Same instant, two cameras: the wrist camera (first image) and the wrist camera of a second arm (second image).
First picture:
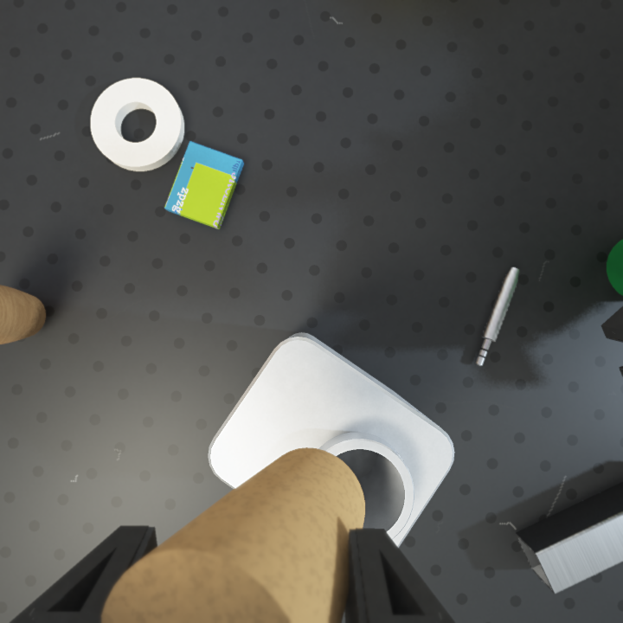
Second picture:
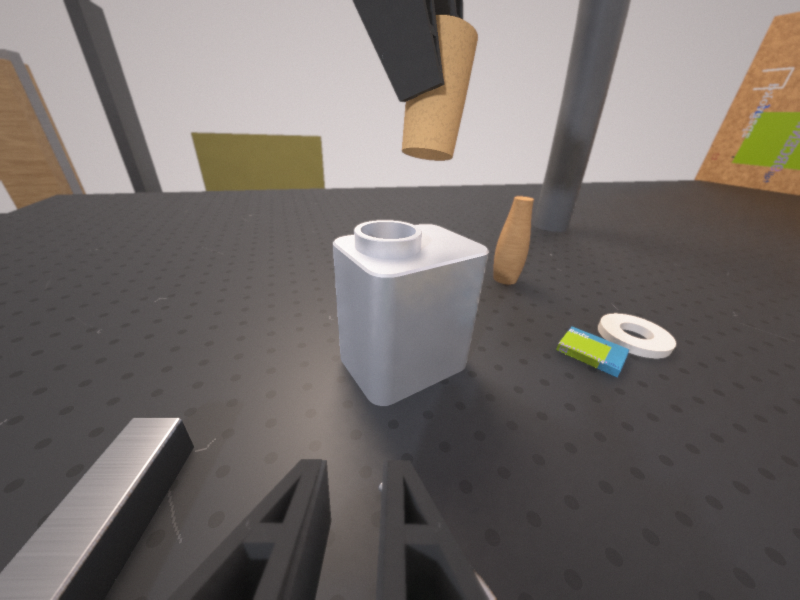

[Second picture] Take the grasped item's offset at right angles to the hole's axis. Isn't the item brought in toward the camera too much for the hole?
No
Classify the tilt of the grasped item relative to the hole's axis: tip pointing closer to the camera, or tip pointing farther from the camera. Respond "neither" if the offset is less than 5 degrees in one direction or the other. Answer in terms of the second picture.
Closer
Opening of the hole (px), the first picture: (359, 494)
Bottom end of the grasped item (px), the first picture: (311, 501)
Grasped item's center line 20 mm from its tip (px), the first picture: (279, 551)
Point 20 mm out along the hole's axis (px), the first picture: (370, 527)
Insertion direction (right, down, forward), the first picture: [0.00, 0.04, 1.00]
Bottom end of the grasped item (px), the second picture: (427, 154)
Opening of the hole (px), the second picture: (388, 229)
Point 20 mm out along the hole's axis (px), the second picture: (389, 186)
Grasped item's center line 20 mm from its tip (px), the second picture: (434, 105)
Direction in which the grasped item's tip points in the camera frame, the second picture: [-0.14, 0.96, 0.24]
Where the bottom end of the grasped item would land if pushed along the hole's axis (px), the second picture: (421, 225)
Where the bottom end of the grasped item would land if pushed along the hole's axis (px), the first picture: (310, 454)
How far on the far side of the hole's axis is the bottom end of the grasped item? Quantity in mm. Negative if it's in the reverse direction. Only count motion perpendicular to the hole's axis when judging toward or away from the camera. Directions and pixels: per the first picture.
-14.2
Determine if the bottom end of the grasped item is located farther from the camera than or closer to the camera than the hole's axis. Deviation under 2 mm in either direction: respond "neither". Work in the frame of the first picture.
Closer
